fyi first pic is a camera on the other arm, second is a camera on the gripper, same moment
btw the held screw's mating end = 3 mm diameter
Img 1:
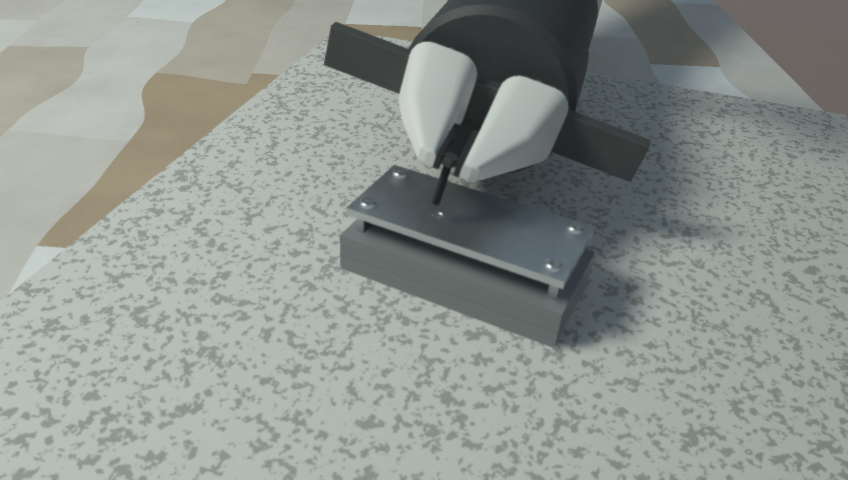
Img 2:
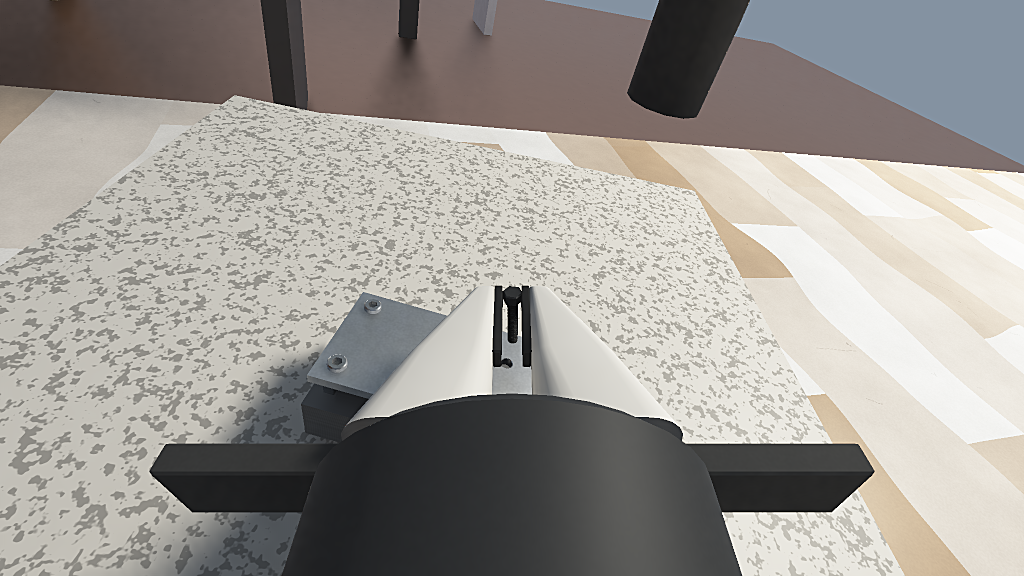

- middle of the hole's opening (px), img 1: (437, 215)
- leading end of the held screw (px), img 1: (435, 203)
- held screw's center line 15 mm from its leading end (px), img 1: (447, 166)
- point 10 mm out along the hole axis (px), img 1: (439, 190)
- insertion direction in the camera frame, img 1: [-0.05, 0.80, 0.59]
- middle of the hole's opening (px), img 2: (506, 363)
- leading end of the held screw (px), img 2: (512, 340)
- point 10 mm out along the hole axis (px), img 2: (513, 340)
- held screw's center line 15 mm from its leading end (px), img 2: (512, 302)
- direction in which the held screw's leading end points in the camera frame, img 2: [0.00, 0.74, 0.67]
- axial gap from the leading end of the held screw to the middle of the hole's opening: 6.9 mm
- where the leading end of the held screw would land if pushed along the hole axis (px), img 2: (507, 355)
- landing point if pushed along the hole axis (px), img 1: (434, 220)

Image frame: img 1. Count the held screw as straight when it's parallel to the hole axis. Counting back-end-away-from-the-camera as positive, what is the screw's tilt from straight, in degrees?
-2 degrees

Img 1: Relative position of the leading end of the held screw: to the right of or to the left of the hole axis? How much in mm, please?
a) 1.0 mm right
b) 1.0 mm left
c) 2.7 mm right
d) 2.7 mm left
b

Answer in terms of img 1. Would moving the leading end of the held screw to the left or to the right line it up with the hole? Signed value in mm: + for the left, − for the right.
-1.0

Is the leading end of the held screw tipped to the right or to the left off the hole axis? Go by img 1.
left

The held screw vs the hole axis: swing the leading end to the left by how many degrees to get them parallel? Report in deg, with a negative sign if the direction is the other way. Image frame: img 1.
-12

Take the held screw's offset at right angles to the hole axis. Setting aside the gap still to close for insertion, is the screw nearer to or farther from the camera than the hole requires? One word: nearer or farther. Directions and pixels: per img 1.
nearer

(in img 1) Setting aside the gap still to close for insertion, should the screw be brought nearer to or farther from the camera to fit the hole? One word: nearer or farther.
farther
